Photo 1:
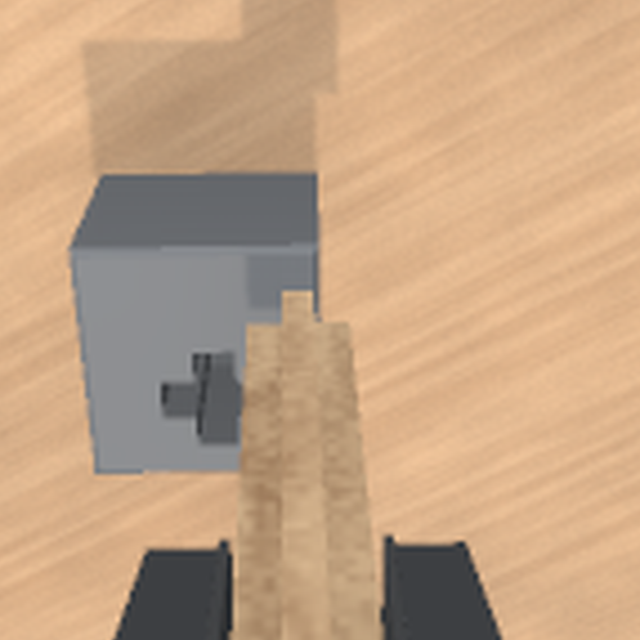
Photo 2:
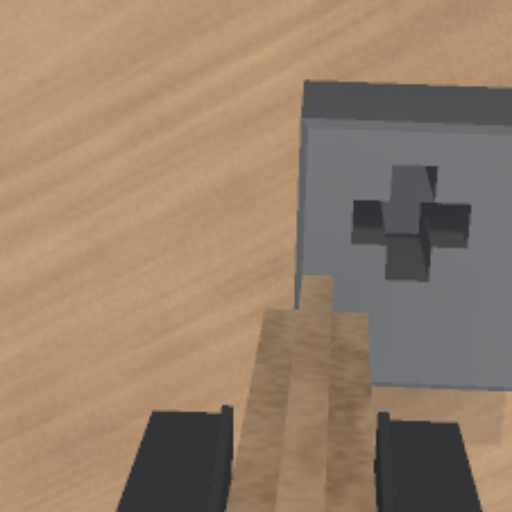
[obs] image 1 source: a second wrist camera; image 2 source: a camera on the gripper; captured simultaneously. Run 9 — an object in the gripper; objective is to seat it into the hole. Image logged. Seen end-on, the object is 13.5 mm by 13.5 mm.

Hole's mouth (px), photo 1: [216, 400]
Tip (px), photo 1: [298, 336]
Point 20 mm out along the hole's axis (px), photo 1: [205, 483]
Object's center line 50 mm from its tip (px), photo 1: [305, 604]
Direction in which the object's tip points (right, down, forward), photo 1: [-0.03, -0.48, 0.88]
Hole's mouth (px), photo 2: [410, 224]
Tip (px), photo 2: [315, 325]
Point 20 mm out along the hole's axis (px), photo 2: [419, 269]
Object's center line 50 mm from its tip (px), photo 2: [304, 474]
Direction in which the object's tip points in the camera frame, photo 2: [0.04, -0.41, 0.91]
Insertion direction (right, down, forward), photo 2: [0.03, -0.44, 0.90]
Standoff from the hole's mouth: 5.0 mm
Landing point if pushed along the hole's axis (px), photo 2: [316, 313]
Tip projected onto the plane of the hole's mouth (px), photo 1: [298, 319]
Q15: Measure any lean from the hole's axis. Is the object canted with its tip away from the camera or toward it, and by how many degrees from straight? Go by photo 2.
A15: Tip away from the camera, 2°
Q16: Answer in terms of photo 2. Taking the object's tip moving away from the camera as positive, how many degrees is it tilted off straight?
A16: 2°
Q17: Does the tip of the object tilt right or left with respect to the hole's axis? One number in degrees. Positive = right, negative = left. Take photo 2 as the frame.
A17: 0
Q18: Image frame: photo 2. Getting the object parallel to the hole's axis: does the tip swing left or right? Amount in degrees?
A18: 0°
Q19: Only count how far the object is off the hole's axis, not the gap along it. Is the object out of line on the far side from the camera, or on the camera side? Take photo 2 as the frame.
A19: On the far side from the camera, 11.0 mm.
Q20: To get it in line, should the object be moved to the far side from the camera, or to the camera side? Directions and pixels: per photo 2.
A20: To the camera side, 11.0 mm.
